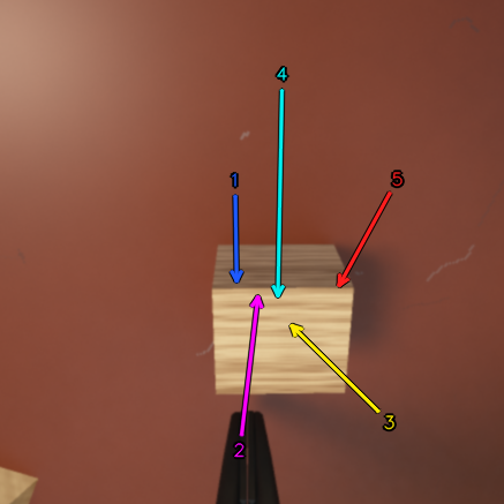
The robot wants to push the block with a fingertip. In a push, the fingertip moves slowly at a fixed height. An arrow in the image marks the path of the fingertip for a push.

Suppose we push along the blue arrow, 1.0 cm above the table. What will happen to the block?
It slides, and turns counterclockwise by about 15° (seen from above).
